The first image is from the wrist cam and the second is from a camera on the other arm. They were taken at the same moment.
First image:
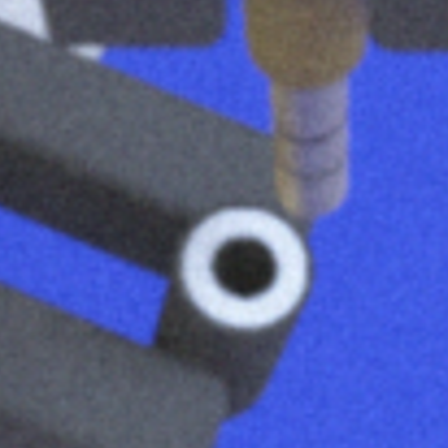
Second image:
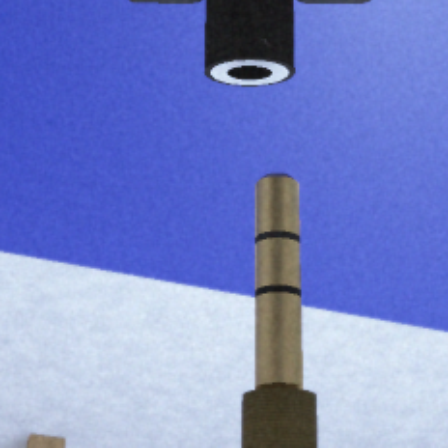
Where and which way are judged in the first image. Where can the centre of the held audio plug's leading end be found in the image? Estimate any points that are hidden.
[312, 189]
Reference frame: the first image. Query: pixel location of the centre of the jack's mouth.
[244, 267]
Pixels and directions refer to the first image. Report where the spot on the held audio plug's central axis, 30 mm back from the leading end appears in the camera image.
[306, 35]
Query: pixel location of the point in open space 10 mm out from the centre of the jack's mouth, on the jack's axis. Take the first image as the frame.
[257, 233]
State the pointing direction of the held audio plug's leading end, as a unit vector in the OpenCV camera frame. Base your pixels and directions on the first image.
[0.01, 0.47, 0.88]
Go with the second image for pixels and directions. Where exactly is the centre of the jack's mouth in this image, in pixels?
[249, 72]
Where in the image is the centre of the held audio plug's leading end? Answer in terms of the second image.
[277, 178]
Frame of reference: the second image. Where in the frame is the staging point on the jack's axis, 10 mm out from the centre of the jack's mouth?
[249, 138]
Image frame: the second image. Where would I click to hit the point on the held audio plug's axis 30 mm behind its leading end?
[279, 395]
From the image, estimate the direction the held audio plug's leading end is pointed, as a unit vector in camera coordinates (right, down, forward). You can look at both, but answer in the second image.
[0.00, -0.84, 0.54]
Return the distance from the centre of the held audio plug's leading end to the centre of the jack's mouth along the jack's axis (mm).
15 mm
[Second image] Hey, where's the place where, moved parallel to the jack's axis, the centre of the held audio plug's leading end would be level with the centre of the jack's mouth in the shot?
[276, 79]
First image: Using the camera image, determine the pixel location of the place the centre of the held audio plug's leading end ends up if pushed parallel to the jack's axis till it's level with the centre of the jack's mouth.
[289, 243]
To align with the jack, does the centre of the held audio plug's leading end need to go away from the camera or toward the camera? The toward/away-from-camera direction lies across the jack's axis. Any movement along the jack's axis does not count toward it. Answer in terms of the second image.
Toward
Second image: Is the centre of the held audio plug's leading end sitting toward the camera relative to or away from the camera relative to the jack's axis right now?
Away
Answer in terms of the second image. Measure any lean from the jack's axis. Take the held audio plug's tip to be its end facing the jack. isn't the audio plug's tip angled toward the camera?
no
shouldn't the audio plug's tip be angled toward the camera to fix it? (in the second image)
yes
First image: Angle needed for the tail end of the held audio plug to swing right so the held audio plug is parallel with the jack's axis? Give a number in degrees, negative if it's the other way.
+10
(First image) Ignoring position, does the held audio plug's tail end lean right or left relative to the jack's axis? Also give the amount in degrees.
Left, 10 degrees
